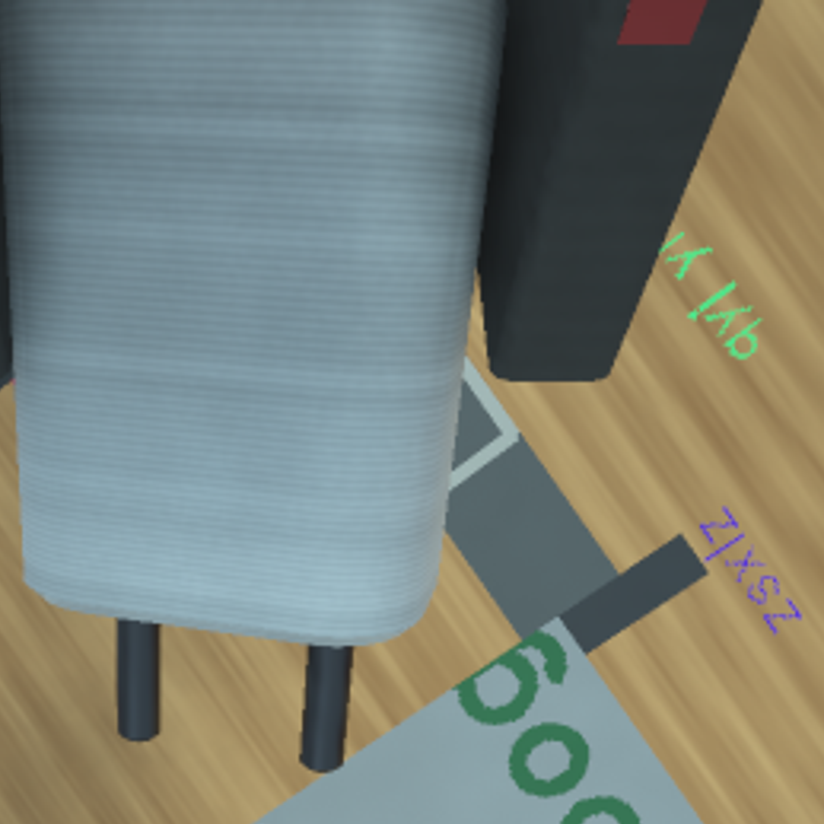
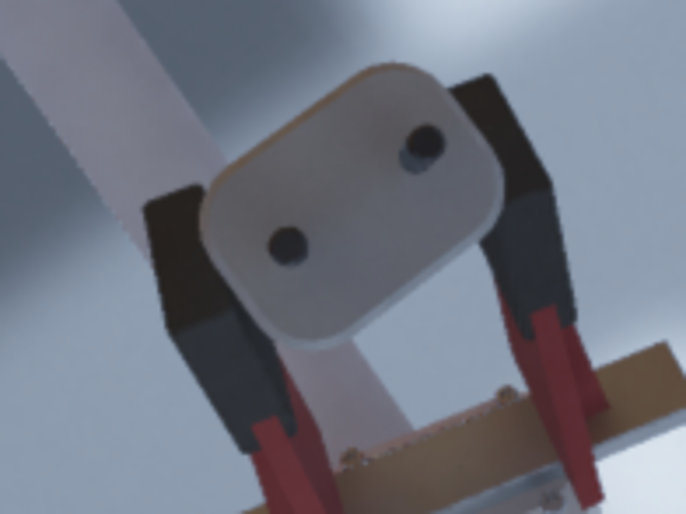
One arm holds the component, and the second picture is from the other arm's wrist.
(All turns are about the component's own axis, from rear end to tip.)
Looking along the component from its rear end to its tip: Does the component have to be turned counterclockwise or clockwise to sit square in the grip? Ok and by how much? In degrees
counterclockwise, 16°
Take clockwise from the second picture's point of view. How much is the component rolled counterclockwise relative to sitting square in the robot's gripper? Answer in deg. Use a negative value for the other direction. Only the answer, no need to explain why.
16
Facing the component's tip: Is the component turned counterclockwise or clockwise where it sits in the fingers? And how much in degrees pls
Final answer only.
counterclockwise, 16°
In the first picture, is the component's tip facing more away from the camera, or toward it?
away
